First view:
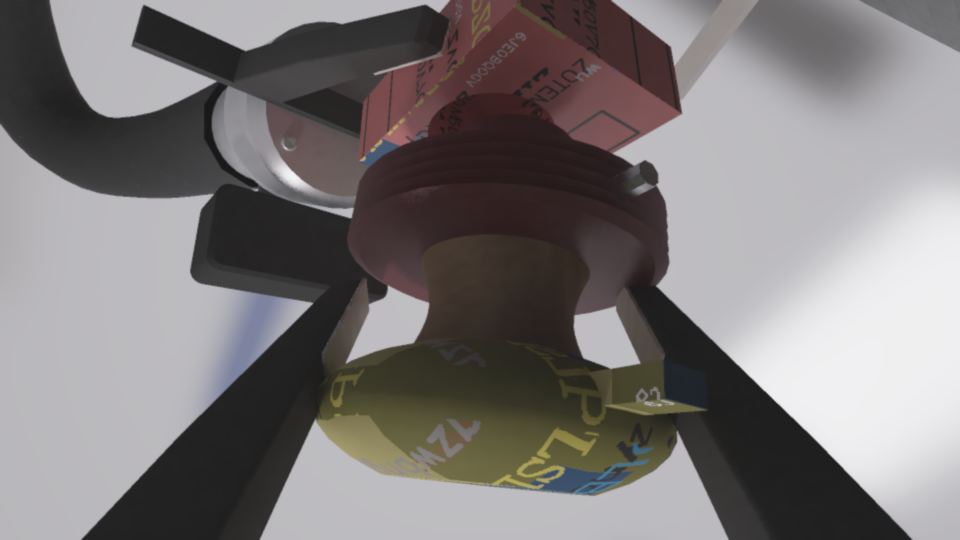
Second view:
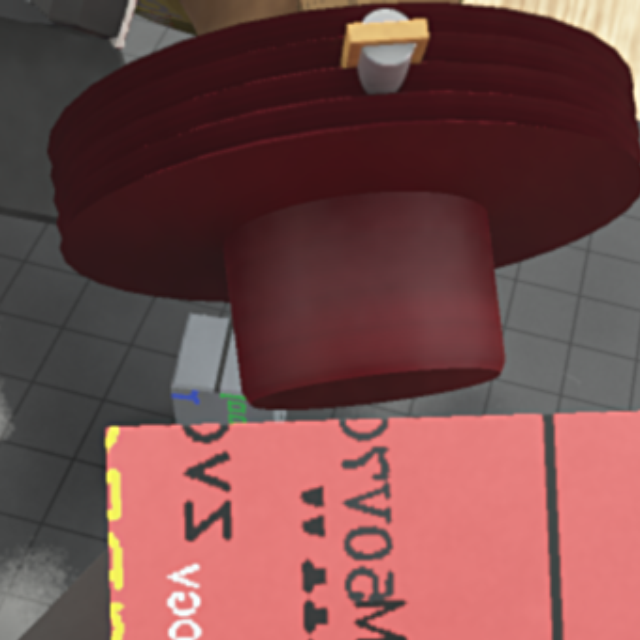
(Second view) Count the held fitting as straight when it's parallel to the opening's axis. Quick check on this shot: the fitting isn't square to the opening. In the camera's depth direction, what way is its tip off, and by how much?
Away from the camera, 2°

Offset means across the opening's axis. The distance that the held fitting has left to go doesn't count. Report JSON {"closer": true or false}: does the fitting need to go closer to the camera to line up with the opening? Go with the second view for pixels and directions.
{"closer": true}

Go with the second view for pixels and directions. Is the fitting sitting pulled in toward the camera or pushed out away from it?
Pushed out away from the camera, 5.2 mm.

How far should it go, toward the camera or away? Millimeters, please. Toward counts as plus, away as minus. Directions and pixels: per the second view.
+5.2 mm

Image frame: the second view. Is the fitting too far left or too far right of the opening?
right

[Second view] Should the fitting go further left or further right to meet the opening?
left

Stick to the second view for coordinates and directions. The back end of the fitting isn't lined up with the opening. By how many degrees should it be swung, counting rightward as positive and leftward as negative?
+5°
